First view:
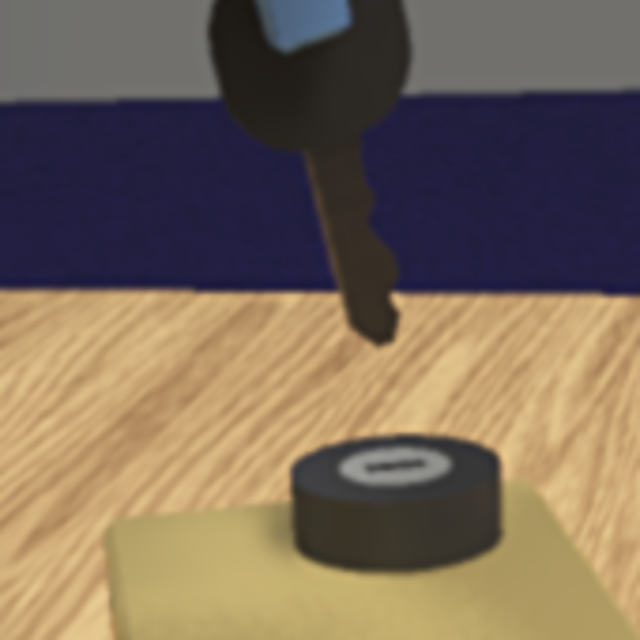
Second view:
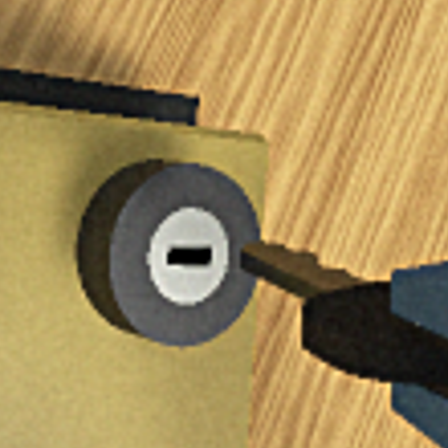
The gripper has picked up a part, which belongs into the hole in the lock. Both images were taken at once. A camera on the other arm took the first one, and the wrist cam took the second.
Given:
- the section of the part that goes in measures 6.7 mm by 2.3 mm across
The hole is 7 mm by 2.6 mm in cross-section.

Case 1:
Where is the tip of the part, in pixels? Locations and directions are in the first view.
(383, 342)
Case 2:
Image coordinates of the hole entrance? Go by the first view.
(395, 466)
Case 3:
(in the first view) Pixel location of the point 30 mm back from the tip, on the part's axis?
(321, 90)
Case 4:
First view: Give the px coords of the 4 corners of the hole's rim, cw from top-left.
(363, 465), (423, 460), (426, 466), (366, 472)
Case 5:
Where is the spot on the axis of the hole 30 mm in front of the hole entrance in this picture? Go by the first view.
(384, 207)
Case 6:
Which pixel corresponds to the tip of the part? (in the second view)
(255, 250)
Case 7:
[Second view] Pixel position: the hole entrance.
(189, 256)
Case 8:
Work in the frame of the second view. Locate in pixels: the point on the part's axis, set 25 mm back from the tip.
(364, 300)
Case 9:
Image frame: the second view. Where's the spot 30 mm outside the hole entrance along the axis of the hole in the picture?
(345, 287)
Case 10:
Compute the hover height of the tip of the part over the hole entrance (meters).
0.0141 m
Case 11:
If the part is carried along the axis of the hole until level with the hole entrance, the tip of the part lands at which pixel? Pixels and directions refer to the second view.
(188, 238)
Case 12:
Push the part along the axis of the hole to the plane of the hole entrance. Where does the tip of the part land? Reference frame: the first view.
(388, 460)
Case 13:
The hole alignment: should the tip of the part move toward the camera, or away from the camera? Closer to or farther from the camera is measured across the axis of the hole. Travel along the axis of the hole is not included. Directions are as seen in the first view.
toward
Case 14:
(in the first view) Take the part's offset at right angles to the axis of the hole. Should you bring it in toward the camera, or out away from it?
In toward the camera
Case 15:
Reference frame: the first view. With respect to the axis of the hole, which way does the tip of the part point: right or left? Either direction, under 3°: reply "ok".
right
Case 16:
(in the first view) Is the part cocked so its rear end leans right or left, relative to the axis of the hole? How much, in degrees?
left, 11°
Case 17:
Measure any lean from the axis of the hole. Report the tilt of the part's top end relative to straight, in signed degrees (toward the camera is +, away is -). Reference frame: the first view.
+8°
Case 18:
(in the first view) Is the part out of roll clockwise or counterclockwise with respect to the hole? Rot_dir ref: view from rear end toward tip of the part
counterclockwise
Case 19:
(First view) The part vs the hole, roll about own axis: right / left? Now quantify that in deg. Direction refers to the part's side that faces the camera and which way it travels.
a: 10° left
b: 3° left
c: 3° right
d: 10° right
d
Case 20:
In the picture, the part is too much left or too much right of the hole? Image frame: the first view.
Too much left
